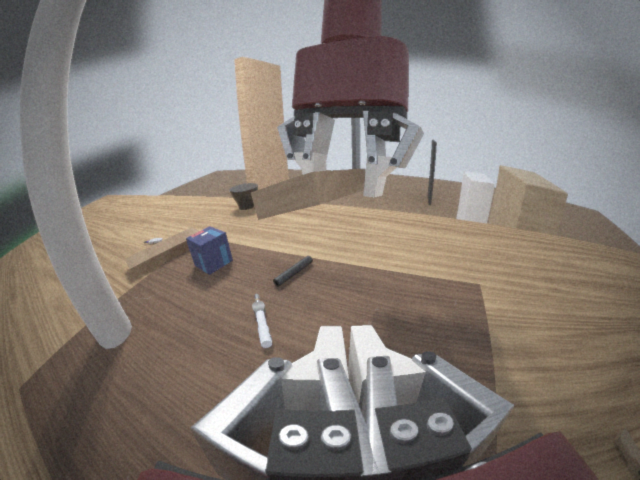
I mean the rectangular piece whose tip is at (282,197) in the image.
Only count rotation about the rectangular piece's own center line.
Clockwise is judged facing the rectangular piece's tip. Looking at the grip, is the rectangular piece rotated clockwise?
no
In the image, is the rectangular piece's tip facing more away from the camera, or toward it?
toward
